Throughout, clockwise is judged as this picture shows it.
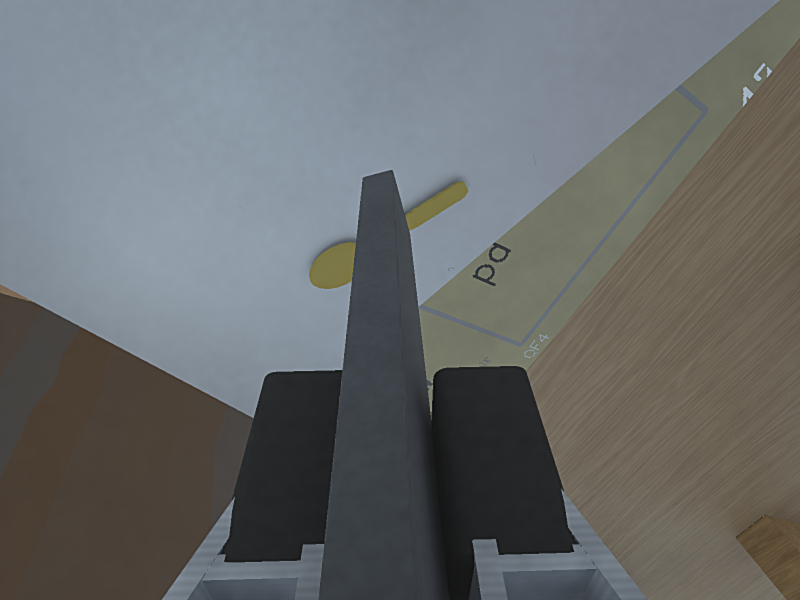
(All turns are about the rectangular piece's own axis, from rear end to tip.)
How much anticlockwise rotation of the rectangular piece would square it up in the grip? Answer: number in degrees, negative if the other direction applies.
-14
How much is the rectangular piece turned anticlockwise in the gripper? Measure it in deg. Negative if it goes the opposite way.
14
